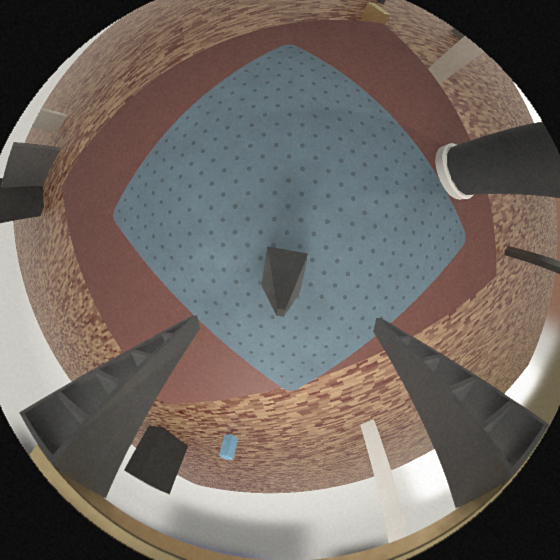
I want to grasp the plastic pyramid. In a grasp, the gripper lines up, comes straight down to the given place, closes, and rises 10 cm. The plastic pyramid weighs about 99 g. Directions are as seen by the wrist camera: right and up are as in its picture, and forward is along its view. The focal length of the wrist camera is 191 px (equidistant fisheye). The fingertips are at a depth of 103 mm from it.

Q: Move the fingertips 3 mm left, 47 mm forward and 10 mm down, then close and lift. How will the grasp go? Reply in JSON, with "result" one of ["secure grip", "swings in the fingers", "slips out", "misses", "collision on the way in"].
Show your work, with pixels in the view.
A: Open fingertips: (219, 322) and (344, 324)
Their height above the table: 95 mm
Way in: clear.
Between the pads: nothing. They close 11 mm to the side of it.
Answer: {"result": "misses"}

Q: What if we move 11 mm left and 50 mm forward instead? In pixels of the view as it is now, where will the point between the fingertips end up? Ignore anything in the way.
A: (270, 311)

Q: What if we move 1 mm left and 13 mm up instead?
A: (284, 302)
